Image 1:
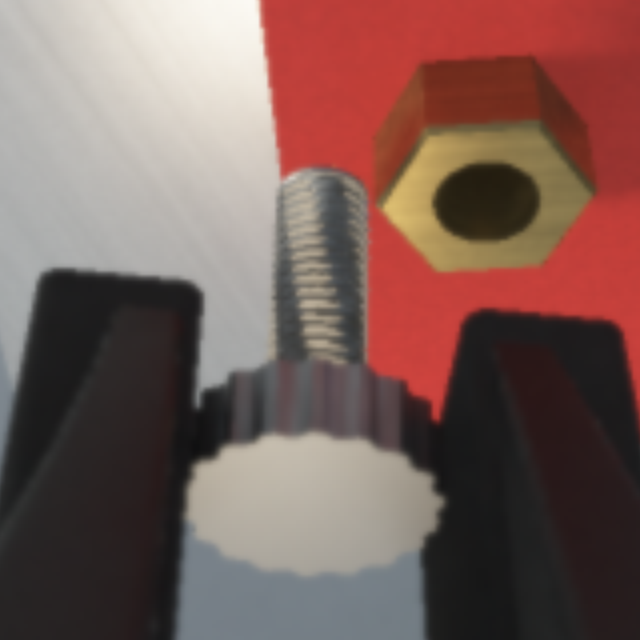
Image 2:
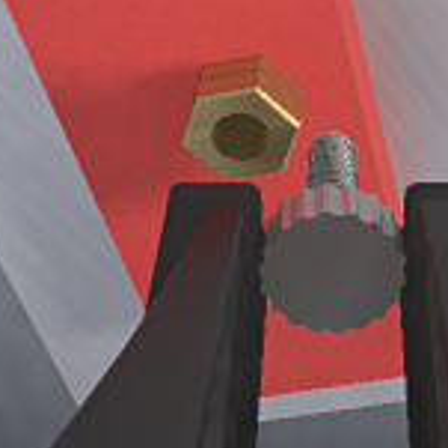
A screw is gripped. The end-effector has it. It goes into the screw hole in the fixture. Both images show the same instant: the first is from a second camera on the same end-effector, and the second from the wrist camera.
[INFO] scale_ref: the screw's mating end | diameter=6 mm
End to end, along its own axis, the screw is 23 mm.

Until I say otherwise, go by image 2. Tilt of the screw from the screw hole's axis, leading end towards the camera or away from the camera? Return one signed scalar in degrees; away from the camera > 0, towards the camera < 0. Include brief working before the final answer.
Leading end at (332, 153)
20 mm back along its center line: (332, 258)
If it were straight, that would be at (331, 279)
The difference has a component of 19.9 px towards the camera
At about 7.39 px/mm, that's 19.9 / 7.39 = 2.7 mm
Its tail end leans asin(2.7 / 20) = 8° that way, so its leading end points away from the camera
Answer: 8
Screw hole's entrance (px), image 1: (486, 202)
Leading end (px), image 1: (323, 194)
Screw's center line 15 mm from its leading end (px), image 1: (315, 392)
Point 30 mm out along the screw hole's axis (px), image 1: (526, 591)
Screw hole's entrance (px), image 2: (240, 137)
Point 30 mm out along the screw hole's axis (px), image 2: (214, 338)
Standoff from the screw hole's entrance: 1.8 mm
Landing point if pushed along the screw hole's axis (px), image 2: (332, 143)
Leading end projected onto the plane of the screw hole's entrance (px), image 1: (323, 175)
